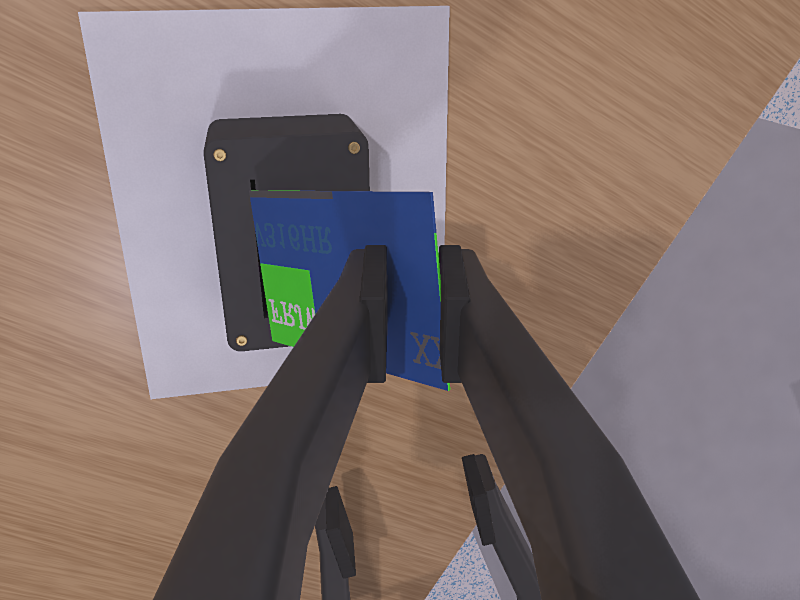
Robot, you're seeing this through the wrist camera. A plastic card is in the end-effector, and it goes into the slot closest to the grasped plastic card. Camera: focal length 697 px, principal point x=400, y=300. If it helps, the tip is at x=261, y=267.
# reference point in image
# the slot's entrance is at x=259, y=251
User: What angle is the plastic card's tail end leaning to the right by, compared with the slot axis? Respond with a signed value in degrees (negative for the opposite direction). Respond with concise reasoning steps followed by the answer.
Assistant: Tip at x=261, y=267
50 mm back along its center line: x=353, y=281
If it were straight, that would be at x=266, y=332
The difference has a component of 90.8 px to the right
At about 3.43 px/mm, that's 90.8 / 3.43 = 26.5 mm
Its tail end leans asin(26.5 / 50) = 32° that way, so its tip points to the left
So: 32
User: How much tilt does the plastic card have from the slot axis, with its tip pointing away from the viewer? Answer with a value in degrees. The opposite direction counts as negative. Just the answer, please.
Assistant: 14
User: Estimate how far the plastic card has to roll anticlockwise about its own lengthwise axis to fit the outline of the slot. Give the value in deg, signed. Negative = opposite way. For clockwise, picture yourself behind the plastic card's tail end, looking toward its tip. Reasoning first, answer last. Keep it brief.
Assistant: Across its tip, its midline runs from x=250, y=194 to x=272, y=336
Matched to the slot, that would run from x=250, y=194 to x=272, y=336
So it's rolled about 0°
So: 0
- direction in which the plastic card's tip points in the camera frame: [-0.69, -0.12, 0.71]
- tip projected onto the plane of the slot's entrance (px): x=260, y=251
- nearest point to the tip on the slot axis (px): x=260, y=267
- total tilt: 34°
